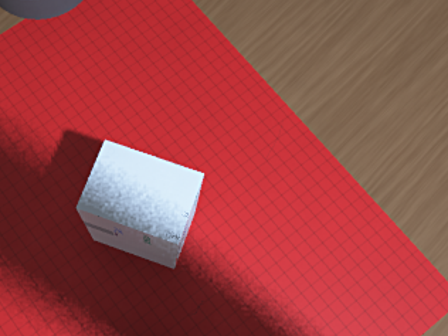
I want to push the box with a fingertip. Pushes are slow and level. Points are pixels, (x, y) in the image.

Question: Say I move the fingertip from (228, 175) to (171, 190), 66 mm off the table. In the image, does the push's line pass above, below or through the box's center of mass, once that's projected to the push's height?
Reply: Through it

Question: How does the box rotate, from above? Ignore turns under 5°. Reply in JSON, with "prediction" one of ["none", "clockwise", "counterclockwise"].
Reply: {"prediction": "none"}
